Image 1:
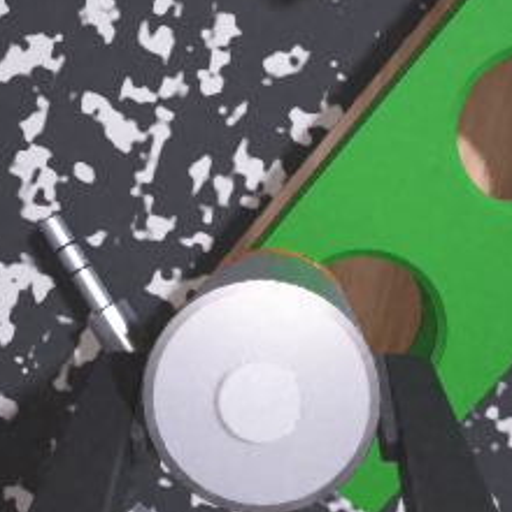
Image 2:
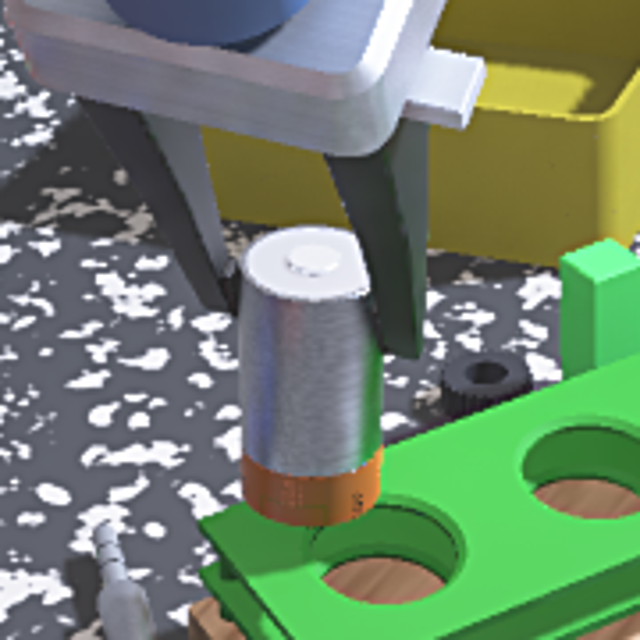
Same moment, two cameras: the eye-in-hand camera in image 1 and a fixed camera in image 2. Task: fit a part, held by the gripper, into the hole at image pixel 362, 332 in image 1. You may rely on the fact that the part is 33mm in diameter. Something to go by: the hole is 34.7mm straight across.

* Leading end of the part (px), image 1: (273, 323)
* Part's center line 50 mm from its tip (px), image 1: (264, 379)
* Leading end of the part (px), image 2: (309, 486)
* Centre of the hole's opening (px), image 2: (384, 548)
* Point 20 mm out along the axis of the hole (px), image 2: (386, 484)
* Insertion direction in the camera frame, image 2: [-0.01, 0.75, 0.67]
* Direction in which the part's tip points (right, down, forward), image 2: [-0.01, 0.81, 0.58]
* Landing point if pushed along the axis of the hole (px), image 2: (309, 514)
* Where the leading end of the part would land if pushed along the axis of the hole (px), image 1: (273, 312)
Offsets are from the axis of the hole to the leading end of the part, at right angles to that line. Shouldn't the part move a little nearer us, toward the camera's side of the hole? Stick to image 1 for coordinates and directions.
No
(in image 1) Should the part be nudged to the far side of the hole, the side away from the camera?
Yes
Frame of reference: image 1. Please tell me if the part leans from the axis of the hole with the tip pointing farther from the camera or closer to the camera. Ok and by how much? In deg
Farther, 6.2°
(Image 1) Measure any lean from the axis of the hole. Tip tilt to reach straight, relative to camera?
6.2° toward the camera.
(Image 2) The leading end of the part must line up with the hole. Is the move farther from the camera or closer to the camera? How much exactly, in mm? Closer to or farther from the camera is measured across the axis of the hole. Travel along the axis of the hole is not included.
Closer, 10.9 mm
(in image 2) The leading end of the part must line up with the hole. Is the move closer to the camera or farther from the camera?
Closer
